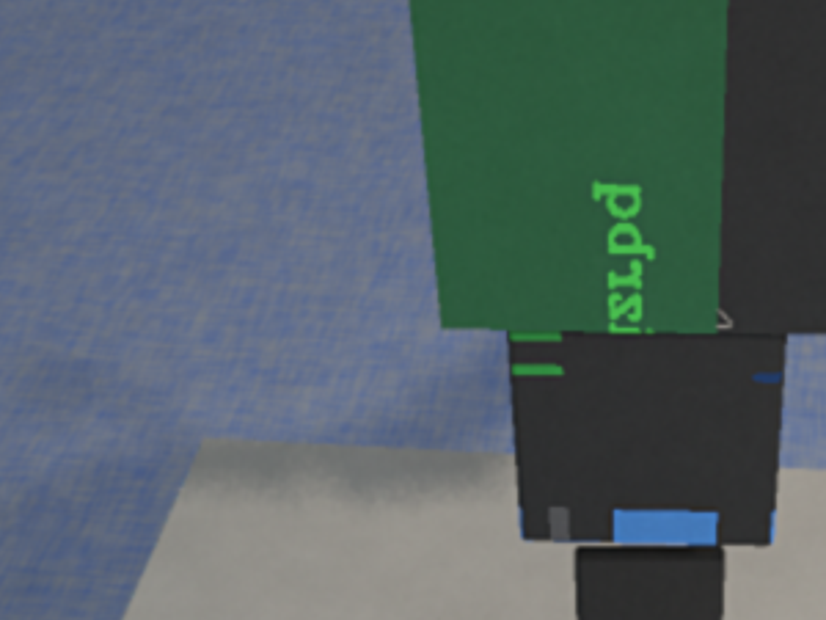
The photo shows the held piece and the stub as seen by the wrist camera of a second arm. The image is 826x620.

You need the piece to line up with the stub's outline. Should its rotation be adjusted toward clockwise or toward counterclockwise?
It should be adjusted toward counterclockwise.

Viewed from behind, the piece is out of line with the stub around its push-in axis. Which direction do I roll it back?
Counterclockwise

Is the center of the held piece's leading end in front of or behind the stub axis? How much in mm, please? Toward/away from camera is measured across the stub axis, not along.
In front, 2.3 mm

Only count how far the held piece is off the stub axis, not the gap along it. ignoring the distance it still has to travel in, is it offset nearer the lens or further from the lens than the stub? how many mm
nearer the lens, 2.3 mm

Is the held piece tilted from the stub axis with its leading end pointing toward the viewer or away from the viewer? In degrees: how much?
0°

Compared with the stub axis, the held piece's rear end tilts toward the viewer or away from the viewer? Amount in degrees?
0°

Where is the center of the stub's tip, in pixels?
(649, 553)

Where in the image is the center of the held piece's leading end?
(648, 514)

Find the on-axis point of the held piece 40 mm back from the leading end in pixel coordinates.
(648, 123)

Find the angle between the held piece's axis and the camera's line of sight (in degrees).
60°

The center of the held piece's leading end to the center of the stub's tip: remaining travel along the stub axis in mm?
6.2 mm

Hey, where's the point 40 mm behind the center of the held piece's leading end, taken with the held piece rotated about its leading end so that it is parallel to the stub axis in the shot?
(648, 123)

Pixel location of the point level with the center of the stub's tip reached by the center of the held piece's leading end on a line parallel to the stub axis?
(648, 564)
